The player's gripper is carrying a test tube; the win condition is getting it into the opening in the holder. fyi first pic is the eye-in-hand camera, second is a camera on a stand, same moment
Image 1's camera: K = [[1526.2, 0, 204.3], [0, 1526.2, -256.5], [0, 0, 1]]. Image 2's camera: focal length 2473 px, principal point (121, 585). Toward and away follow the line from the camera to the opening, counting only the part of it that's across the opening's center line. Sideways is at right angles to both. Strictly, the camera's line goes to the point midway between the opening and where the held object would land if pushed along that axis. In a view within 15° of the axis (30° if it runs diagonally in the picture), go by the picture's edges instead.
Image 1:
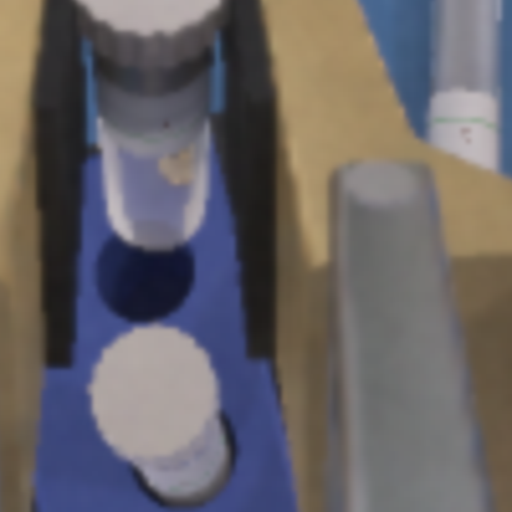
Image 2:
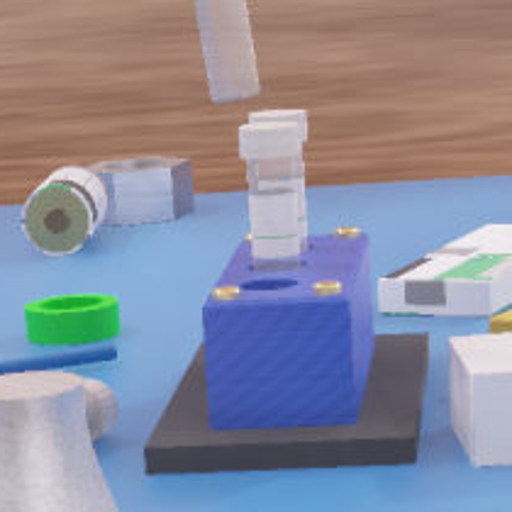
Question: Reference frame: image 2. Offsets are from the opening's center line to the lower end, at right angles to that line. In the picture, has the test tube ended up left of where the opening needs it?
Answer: Yes
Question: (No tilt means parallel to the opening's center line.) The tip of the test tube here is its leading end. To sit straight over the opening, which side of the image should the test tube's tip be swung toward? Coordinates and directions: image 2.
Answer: Left
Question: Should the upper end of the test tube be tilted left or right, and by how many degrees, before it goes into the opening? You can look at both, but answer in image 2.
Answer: Right, 5.8 degrees
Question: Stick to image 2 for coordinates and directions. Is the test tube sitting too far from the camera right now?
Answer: Yes
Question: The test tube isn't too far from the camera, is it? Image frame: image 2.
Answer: Yes, it is.
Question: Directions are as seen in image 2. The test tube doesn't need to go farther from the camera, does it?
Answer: No, it doesn't.
